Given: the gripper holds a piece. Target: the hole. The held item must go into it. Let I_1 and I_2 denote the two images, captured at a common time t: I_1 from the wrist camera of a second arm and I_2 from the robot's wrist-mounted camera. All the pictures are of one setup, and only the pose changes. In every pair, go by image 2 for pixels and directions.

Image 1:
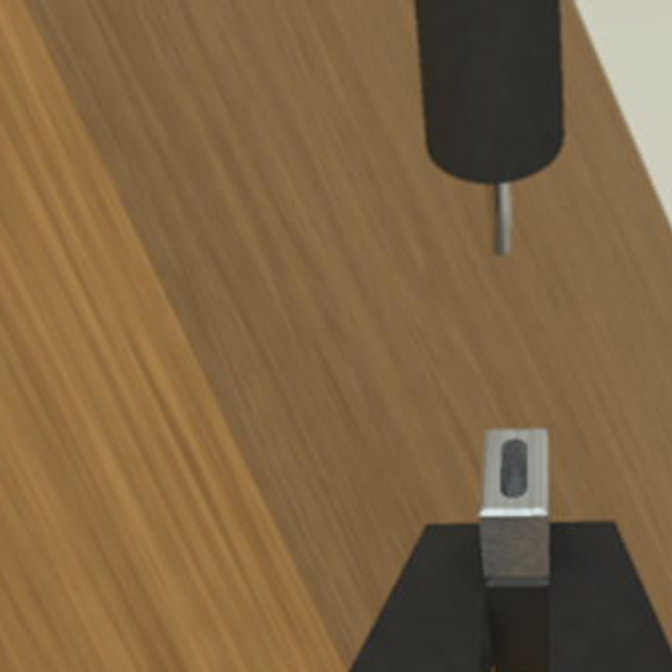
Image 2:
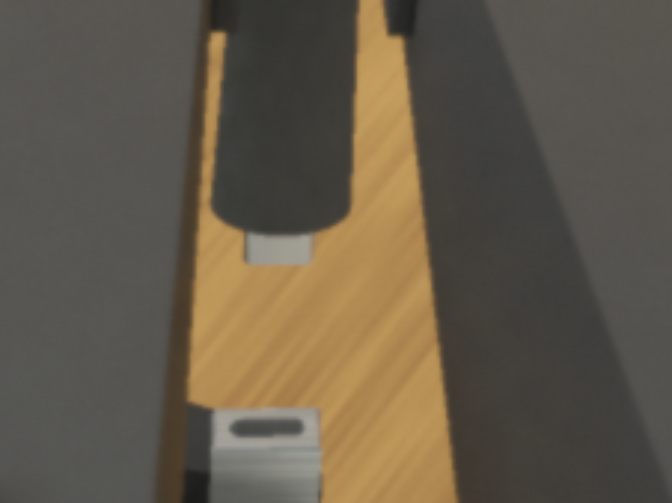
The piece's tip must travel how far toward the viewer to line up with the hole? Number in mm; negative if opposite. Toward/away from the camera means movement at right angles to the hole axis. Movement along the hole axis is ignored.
0
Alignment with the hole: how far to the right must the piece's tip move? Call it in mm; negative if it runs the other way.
0
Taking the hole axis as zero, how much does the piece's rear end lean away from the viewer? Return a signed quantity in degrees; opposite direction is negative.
0
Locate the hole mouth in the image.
(267,427)

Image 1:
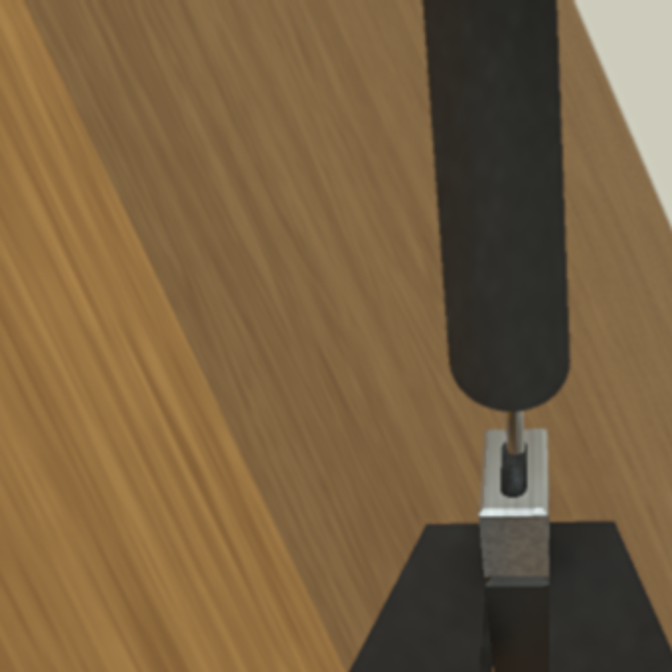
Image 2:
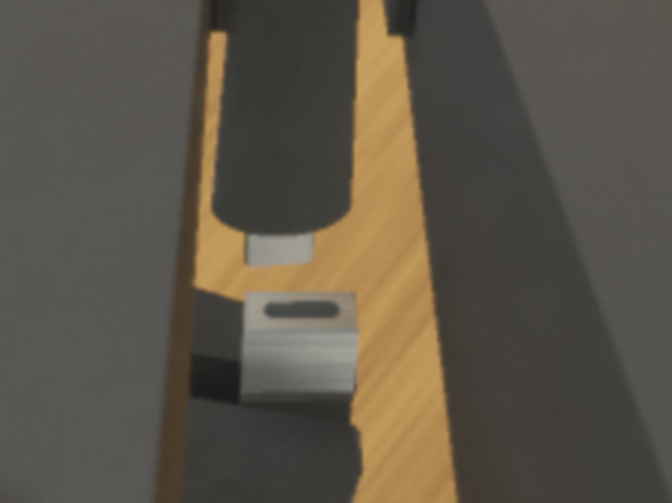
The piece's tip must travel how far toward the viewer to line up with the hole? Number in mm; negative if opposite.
0
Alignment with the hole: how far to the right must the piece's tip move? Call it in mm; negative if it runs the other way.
3
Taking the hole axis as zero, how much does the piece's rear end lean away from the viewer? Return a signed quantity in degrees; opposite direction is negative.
0
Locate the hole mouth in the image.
(301,309)
